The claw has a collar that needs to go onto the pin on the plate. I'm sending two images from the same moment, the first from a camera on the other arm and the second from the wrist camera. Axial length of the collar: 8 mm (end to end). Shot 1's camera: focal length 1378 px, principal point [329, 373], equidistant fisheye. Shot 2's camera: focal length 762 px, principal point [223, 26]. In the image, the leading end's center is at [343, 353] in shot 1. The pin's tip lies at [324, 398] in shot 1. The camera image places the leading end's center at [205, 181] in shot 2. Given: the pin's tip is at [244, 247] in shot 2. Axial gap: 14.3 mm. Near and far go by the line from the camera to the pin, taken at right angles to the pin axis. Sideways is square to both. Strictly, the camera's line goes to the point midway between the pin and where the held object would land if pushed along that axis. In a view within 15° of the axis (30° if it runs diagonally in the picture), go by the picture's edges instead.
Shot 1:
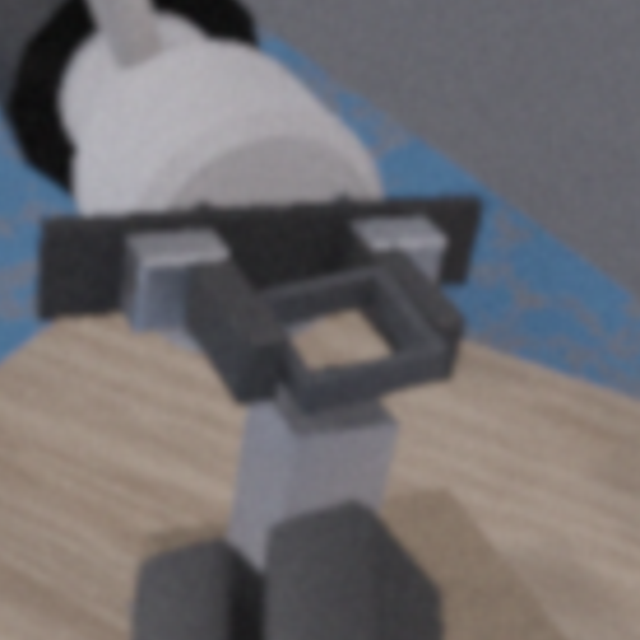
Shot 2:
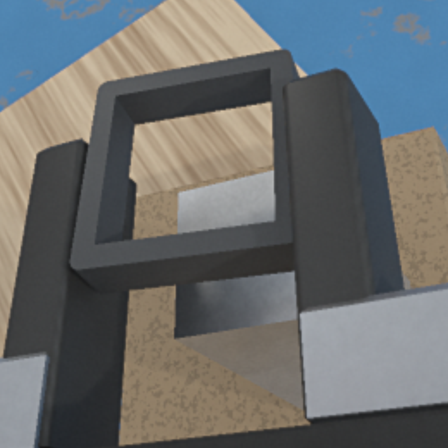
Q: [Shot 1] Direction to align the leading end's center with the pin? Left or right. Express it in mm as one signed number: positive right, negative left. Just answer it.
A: -2.2
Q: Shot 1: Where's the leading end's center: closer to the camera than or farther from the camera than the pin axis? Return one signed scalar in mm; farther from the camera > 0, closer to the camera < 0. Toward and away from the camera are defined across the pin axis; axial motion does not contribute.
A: -4.4
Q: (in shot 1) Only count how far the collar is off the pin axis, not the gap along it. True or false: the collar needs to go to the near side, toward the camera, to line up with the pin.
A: False
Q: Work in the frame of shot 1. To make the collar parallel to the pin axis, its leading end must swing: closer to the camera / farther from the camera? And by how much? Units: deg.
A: Closer, 8°
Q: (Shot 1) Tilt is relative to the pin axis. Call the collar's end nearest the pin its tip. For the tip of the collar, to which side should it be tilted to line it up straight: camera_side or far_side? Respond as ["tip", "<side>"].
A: ["tip", "camera_side"]
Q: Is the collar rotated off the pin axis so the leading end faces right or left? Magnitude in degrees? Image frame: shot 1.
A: Right, 5°
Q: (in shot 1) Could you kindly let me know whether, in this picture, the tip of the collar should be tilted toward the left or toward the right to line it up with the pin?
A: The tip should be tilted toward the left.
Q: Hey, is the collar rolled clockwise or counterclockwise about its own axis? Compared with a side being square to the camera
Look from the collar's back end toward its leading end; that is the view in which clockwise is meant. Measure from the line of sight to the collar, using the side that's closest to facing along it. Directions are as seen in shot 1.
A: Counterclockwise
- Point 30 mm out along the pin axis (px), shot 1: [347, 274]
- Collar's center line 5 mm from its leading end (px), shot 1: [345, 334]
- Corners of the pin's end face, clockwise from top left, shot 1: [251, 373], [351, 362], [400, 423], [295, 437]
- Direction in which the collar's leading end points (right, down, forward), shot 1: [-0.05, 0.77, 0.63]
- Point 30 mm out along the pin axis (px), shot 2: [147, 166]
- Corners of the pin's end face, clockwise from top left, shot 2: [178, 192], [310, 161], [324, 314], [174, 339]
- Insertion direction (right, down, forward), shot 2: [0.44, 0.56, 0.71]
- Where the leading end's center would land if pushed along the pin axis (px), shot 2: [245, 217]
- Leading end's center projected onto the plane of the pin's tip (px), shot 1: [332, 411]
